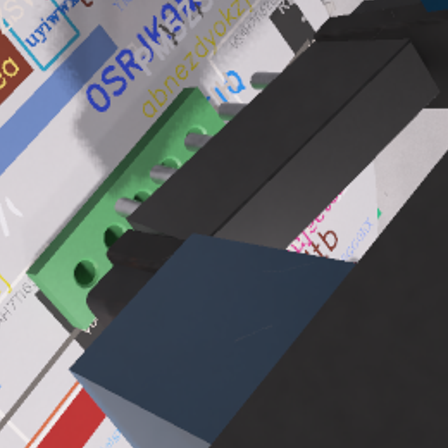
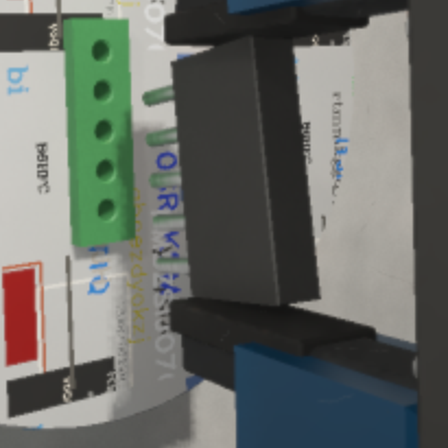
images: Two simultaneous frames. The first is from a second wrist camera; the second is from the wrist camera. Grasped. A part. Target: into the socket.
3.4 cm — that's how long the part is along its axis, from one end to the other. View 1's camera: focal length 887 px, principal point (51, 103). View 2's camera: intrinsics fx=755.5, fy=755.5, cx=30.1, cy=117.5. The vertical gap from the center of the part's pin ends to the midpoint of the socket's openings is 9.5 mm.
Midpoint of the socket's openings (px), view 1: (143, 203)
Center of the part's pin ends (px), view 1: (192, 142)
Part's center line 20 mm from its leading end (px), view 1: (264, 154)
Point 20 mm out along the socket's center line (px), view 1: (219, 209)
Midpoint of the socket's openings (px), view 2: (105, 131)
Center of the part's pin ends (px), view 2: (155, 180)
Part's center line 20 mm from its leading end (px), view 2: (225, 173)
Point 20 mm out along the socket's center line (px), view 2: (165, 136)
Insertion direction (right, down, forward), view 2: [-0.44, -0.03, 0.90]
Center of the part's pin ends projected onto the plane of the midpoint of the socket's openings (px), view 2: (128, 176)
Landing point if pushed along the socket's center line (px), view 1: (158, 142)

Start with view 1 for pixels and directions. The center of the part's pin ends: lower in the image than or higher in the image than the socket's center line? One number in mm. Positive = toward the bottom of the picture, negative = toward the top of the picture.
-10.4

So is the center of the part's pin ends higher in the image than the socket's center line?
Yes

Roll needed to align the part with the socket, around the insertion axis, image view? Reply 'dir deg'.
ccw 3

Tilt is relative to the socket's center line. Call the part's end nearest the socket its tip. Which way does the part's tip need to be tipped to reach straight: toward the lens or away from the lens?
Toward the lens, by 7°.

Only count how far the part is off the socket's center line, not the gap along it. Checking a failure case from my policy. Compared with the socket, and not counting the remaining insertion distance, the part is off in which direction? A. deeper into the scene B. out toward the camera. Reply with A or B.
A

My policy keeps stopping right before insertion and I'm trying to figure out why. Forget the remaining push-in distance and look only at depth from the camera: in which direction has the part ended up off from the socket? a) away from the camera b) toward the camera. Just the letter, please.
a

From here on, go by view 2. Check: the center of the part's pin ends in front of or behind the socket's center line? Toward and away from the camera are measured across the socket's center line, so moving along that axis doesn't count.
Behind

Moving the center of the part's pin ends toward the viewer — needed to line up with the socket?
Yes
